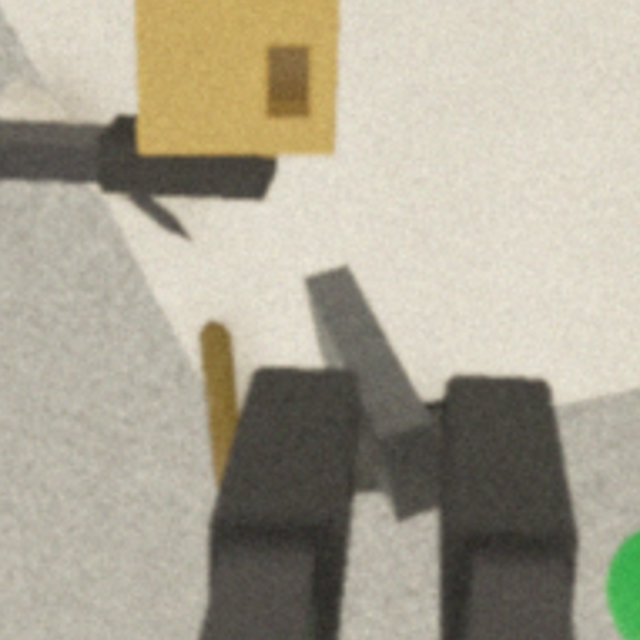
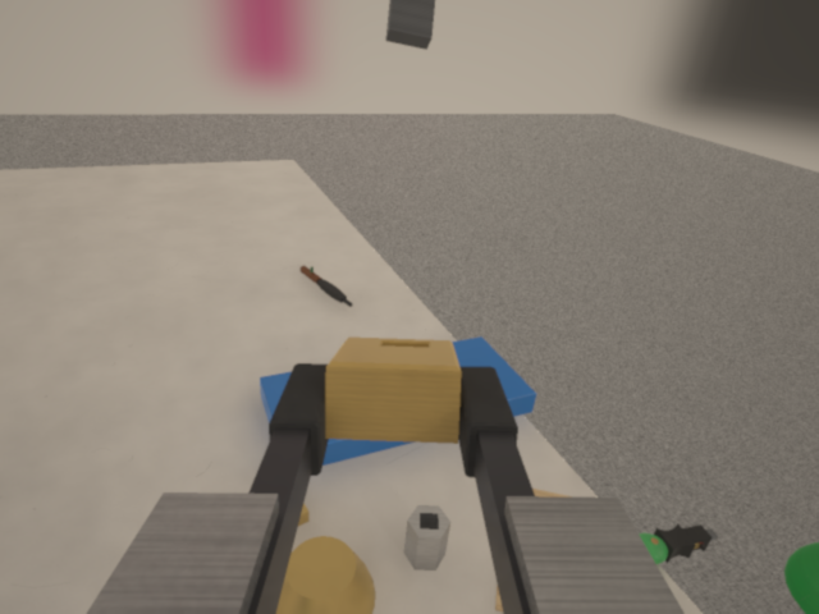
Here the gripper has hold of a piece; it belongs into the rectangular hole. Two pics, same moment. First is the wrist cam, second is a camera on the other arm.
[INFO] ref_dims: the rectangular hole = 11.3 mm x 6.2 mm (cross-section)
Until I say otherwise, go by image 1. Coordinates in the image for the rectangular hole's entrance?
[289, 83]
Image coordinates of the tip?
[333, 309]
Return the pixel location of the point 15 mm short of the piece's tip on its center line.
[375, 394]
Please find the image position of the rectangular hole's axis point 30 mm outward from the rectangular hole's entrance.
[295, 164]
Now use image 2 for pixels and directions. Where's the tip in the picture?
[408, 39]
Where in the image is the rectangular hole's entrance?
[405, 343]
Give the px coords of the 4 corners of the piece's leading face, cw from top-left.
[389, 29], [431, 38], [426, 49], [385, 41]
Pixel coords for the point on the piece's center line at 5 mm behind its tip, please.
[410, 19]
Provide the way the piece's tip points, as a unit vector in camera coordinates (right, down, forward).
[-0.09, 0.99, -0.08]
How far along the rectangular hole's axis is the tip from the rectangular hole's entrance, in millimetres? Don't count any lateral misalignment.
70.4 mm
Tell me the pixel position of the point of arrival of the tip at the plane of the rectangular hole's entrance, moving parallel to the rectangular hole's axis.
[399, 341]
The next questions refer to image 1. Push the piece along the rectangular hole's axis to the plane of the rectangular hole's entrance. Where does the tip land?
[307, 73]
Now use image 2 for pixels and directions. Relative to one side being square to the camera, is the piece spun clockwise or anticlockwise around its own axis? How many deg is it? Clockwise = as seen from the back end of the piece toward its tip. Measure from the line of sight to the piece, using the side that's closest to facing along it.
9 degrees anticlockwise
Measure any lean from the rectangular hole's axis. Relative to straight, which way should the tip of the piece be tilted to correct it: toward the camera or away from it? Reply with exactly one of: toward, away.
away
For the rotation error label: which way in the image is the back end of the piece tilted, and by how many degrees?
Right, 4°
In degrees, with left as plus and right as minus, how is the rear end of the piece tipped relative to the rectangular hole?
-4°
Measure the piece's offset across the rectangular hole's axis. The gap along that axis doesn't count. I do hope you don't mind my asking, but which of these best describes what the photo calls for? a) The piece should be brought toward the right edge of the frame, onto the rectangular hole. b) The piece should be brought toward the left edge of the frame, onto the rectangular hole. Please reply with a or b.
a
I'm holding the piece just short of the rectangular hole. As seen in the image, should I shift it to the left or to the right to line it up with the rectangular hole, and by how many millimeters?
To the right, 1.4 mm
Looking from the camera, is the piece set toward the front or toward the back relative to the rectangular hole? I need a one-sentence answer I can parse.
It is set toward the back.
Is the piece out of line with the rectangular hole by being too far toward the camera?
No
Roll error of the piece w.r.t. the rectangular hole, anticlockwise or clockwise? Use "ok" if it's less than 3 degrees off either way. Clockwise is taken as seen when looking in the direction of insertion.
anticlockwise
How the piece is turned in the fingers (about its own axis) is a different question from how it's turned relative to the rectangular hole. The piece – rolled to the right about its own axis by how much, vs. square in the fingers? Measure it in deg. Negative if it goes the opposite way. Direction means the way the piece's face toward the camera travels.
+11
